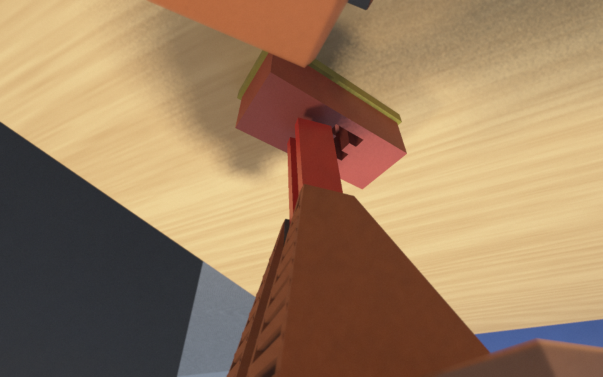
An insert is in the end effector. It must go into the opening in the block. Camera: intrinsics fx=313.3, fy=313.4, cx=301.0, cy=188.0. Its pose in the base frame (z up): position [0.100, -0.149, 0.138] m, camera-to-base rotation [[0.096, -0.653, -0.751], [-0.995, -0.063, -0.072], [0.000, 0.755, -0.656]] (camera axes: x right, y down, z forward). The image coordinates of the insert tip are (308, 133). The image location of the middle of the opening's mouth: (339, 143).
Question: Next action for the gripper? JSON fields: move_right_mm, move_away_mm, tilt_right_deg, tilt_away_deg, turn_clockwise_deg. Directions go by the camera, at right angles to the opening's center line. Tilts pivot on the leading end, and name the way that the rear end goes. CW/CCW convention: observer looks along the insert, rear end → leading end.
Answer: {"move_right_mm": 13.0, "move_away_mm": 9.8, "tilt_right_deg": -3, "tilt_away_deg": 0, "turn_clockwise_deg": 14}

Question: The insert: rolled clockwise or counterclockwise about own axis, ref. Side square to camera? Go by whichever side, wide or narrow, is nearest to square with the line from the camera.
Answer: clockwise

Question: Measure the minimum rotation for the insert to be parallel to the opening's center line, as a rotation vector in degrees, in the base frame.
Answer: [-3, 0, 0]

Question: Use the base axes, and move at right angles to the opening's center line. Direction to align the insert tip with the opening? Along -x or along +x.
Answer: -x

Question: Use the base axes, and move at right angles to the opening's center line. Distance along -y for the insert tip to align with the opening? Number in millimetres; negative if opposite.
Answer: 14.7

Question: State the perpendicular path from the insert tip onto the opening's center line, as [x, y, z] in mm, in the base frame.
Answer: [-6.9, -14.7, 0.0]

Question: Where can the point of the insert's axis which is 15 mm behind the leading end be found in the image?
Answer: (310, 158)

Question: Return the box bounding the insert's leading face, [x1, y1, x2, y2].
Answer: [290, 118, 327, 147]

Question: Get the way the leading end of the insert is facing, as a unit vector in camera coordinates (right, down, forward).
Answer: [-0.05, -0.76, 0.65]

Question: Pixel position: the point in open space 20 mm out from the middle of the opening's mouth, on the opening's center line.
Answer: (342, 175)

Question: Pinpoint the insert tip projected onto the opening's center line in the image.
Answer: (339, 148)

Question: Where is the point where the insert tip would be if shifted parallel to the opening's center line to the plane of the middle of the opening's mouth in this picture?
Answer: (308, 128)
